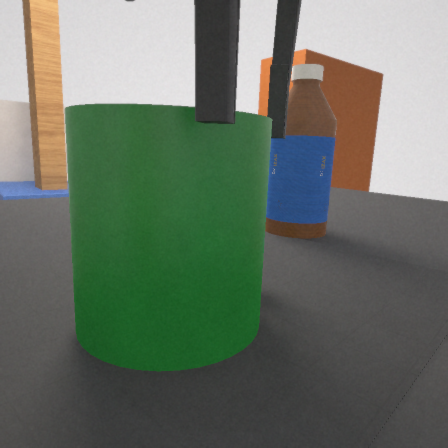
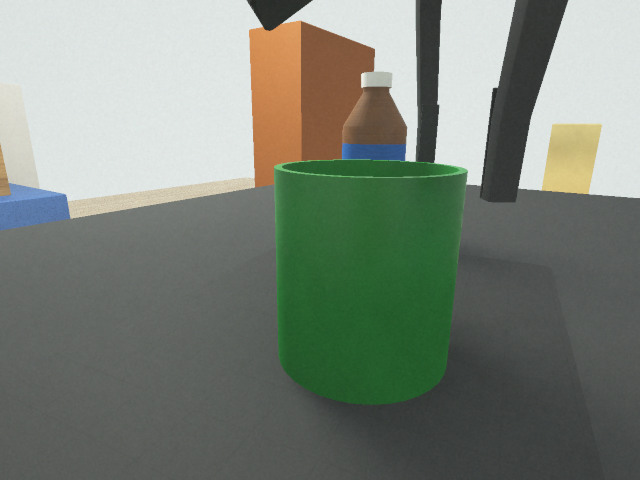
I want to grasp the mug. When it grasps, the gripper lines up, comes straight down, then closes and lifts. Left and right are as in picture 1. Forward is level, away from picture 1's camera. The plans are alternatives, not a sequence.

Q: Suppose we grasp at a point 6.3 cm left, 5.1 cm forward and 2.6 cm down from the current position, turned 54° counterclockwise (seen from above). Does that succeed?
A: Yes.

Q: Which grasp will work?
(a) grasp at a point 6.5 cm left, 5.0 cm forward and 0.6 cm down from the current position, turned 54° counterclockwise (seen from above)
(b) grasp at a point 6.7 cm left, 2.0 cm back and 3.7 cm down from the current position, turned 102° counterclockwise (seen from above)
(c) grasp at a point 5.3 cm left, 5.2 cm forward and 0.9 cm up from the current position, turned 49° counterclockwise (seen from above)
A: (a)

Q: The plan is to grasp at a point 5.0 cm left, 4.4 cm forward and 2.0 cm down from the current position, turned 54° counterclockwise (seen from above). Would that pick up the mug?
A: Yes

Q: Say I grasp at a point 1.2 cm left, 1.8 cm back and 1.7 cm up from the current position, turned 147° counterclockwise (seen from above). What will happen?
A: The fingers miss it, and close on air.

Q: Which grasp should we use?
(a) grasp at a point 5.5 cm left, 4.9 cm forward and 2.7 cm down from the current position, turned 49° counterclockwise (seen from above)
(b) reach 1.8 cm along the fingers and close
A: (a)
